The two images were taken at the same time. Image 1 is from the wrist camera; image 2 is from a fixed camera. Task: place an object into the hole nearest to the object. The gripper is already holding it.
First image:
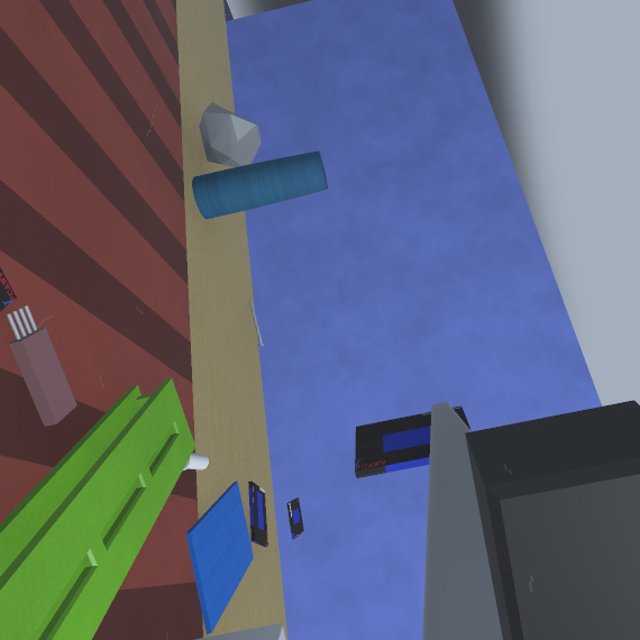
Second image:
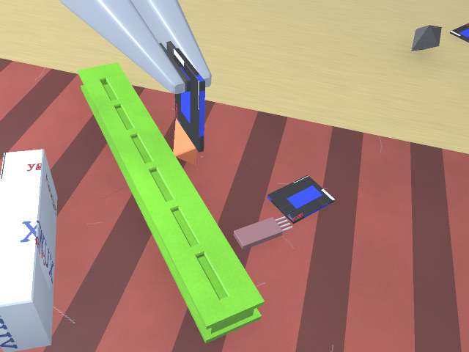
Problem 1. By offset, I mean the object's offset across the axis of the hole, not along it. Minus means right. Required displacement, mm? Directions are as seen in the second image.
2 mm
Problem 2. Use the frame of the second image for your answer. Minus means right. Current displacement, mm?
-2 mm
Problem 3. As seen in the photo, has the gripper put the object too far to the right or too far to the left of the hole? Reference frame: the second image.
It has put it too far to the right.
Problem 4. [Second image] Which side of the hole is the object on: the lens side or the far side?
the lens side
